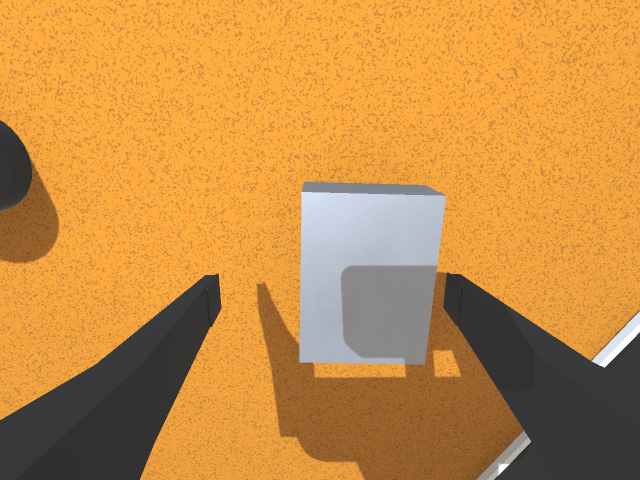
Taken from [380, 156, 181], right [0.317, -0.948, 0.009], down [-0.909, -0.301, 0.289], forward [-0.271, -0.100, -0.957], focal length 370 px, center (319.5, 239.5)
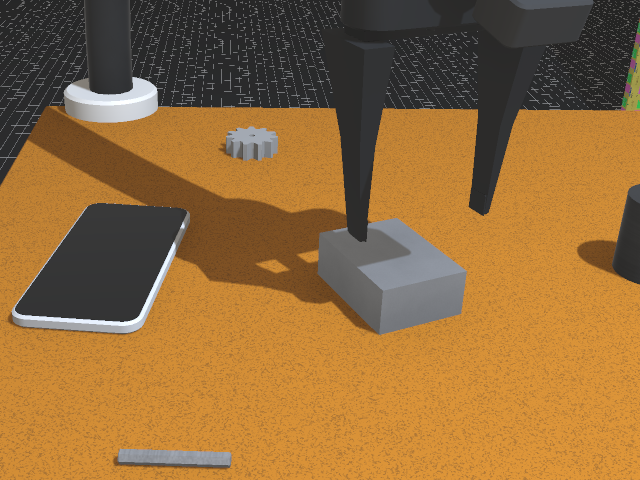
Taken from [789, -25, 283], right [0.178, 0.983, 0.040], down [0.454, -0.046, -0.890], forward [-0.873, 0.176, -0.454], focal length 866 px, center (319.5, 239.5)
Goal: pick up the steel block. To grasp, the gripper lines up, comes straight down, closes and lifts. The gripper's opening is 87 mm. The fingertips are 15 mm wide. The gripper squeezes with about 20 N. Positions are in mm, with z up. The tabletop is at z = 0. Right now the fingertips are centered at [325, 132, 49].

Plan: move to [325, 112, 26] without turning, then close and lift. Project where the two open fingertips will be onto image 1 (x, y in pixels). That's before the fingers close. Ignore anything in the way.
[276, 281] and [468, 281]

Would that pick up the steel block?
Yes.
